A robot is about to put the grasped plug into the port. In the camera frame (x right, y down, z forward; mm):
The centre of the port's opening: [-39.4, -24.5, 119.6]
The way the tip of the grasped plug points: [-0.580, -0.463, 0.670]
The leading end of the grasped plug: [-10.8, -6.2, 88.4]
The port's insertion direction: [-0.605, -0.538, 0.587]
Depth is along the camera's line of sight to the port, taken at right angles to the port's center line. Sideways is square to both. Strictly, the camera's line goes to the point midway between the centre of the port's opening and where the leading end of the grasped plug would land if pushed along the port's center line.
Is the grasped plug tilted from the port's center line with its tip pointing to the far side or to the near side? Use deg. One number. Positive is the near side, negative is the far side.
-6
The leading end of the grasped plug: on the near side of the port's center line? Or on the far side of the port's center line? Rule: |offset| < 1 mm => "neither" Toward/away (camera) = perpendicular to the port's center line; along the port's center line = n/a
near side
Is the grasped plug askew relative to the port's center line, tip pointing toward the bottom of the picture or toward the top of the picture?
down
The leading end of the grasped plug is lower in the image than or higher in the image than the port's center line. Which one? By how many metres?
0.0048 m higher
